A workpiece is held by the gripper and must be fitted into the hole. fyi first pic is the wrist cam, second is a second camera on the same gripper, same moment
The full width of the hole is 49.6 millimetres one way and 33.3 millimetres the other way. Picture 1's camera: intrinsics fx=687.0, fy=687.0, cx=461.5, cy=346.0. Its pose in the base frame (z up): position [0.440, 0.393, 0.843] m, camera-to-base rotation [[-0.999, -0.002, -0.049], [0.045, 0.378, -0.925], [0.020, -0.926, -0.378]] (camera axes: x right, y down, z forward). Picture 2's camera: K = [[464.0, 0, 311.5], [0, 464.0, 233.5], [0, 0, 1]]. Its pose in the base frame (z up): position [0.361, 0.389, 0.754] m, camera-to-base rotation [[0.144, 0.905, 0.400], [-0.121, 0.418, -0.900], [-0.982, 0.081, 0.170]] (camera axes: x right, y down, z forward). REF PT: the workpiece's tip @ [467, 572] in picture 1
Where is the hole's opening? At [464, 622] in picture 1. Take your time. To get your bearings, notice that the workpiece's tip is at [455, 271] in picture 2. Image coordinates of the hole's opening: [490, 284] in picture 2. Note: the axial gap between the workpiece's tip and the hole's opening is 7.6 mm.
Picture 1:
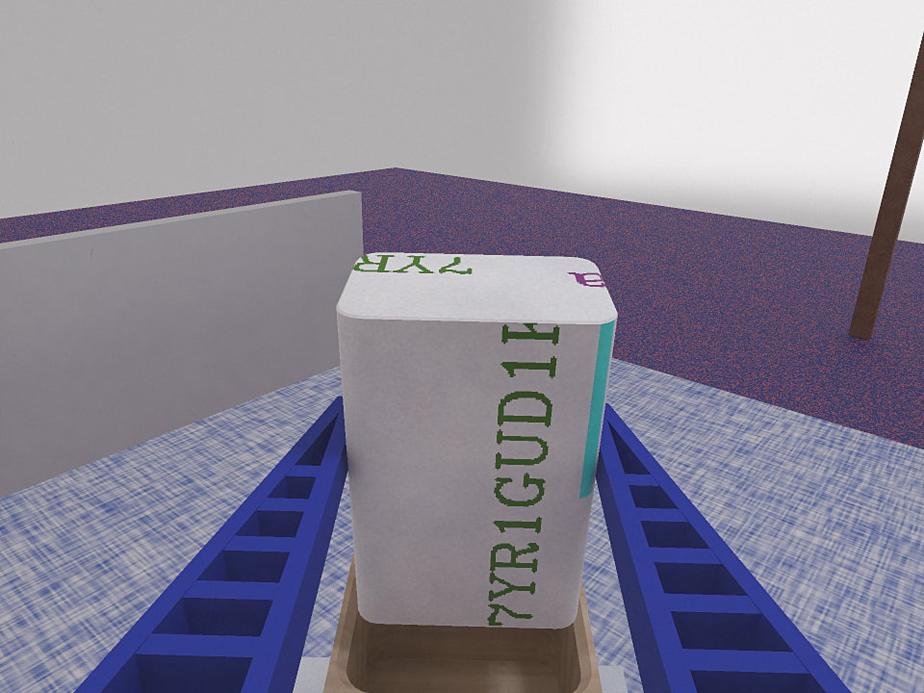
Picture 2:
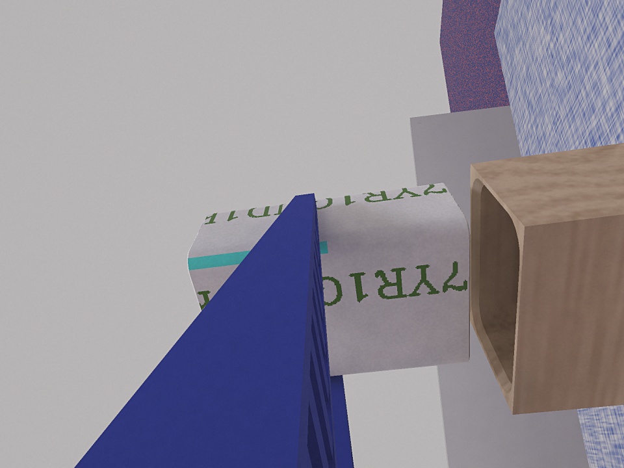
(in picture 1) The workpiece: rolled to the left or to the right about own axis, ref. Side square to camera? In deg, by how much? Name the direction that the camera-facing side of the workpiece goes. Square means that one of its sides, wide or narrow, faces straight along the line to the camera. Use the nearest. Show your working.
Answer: Across its tip, its midline runs from [365, 569] to [570, 575]
Square to the camera, that would run from [365, 568] to [570, 576]
So it's rolled about 1° to the right
=> Right, 1 deg

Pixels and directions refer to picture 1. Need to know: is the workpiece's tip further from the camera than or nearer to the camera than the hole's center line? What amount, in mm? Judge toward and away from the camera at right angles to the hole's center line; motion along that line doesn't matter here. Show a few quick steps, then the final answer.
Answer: Picture 1: tip at [467, 572], hole at [464, 622]
Picture 2: tip at [455, 271], hole at [490, 284]
Let g be the gap along the axis, d the offset away from picture 1's camera, and s the offset to the right in picture 1
s ≈ 0.4 mm
In picture 1 it looks 10.6 mm out along the axis: 0.65 g + 0.76 d = 10.6
In picture 2 it looks 8.9 mm out along the axis: 0.97 g + 0.21 d - 0.15 s = 8.9
Solving: g = 7.6 mm, d = 7.4 mm
=> Further, 7.4 mm
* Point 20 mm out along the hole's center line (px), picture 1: [466, 555]
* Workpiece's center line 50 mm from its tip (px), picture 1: [473, 383]
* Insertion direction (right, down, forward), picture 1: [-0.02, 0.89, 0.46]
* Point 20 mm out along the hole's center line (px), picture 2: [417, 292]
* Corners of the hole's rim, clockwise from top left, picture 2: [473, 178], [517, 233], [508, 395], [472, 318]
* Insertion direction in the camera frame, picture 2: [0.99, -0.13, -0.09]
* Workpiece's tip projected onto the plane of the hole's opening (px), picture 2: [482, 268]
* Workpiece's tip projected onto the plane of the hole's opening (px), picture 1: [467, 596]
